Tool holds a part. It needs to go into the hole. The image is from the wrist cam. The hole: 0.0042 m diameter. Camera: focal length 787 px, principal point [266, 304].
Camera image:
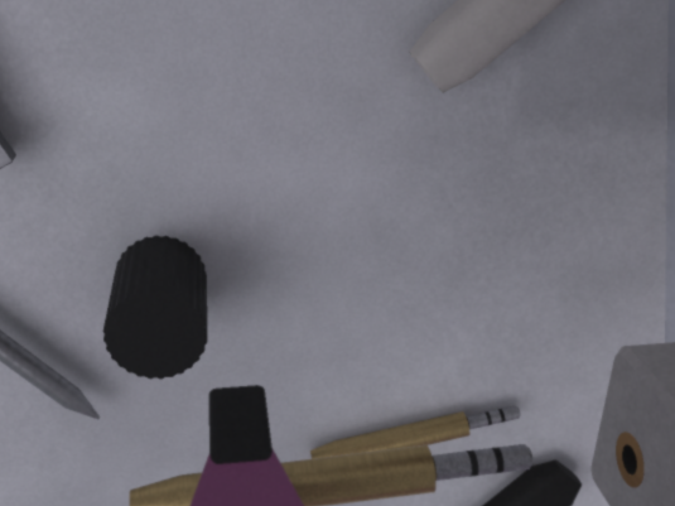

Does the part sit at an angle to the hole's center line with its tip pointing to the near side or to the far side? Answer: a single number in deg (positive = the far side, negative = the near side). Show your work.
If it were straight, the part would be seen about 70° from end-on
It's seen about 72° from end-on
Its rear end leans 72 - 70 = 2° to the far side, so its tip points to the near side
Answer: -2
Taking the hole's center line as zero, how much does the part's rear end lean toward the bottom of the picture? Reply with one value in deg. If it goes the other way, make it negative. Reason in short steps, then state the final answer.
Tip at [529, 456]
50 mm back along its center line: [170, 500]
If it were straight, that would be at [167, 485]
The difference has a component of 15.0 px toward the bottom of the picture
At about 7.53 px/mm, that's 15.0 / 7.53 = 2.0 mm
Its rear end leans asin(2.0 / 50) = 2° that way, so its tip points toward the top of the picture
Answer: 2
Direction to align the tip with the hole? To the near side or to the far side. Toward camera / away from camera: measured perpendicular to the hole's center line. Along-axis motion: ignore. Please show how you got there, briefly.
Tip at [529, 456], hole at [629, 459]
Gap along the axis ≈ 14.2 mm
Pushed straight in, it lands at [629, 447]
Its miss has a component of 2.3 px to the near side
Scale that way ≈ 3.44 px/mm
Offset = 2.3 / 3.44 = 0.7 mm
Answer: far side
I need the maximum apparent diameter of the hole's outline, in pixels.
31
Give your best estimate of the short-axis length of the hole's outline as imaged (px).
14
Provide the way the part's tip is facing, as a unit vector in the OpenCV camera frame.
[0.99, -0.12, 0.03]
